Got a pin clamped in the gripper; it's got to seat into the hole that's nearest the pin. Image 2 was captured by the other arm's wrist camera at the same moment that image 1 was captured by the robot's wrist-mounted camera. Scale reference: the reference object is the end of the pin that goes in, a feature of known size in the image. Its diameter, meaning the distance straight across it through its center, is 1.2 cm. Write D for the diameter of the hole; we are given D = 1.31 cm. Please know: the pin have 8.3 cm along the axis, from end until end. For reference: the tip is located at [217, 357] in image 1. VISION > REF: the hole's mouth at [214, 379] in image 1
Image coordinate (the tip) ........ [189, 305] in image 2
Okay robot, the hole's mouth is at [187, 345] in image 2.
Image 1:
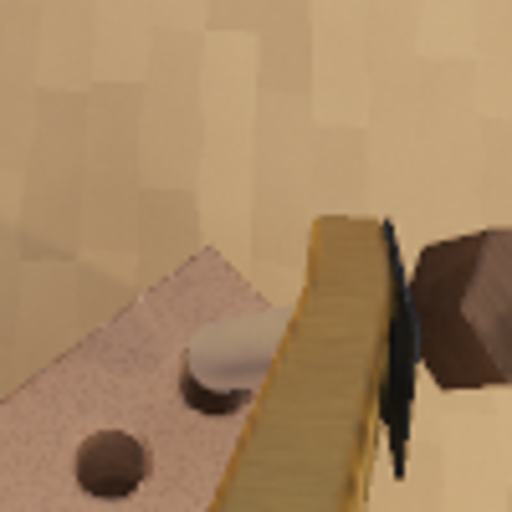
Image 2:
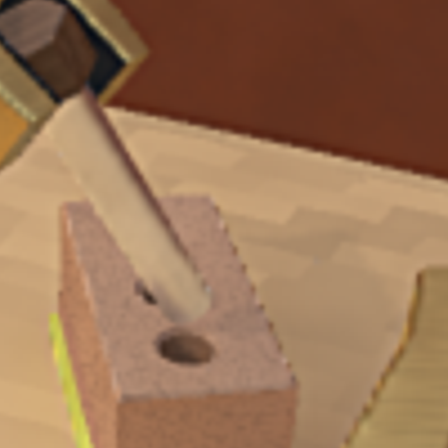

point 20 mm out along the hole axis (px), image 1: [218, 334]
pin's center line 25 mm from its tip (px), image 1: [288, 345]
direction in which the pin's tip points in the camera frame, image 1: [-0.33, 0.14, 0.93]
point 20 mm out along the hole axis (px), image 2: [192, 271]
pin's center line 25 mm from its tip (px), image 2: [143, 232]
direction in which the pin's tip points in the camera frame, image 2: [0.37, 0.62, 0.69]
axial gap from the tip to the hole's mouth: 11.0 mm
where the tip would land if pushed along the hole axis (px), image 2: [186, 345]
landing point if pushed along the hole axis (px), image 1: [215, 380]
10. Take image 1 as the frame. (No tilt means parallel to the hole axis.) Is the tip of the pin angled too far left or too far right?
Too far left
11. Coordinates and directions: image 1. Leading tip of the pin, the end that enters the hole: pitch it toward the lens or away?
Toward the lens
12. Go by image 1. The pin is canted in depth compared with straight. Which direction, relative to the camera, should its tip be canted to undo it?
Toward the camera
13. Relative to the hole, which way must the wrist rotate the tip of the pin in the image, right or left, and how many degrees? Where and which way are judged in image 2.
Left, 26 degrees
